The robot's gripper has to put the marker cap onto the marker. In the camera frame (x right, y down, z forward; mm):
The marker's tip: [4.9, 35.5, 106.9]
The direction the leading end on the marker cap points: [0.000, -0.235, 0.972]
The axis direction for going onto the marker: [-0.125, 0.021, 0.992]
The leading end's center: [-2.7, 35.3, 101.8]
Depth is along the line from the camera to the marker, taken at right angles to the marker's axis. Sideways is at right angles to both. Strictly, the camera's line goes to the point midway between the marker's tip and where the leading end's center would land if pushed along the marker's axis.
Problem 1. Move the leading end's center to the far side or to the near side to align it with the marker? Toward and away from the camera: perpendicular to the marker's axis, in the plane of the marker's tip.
Far side
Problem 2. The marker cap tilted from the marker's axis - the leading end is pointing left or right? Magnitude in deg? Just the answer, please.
Right, 12.2 degrees
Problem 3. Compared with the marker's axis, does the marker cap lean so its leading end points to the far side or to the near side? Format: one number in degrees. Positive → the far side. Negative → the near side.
-11.1
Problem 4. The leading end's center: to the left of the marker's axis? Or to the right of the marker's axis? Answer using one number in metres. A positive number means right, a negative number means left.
-0.0075
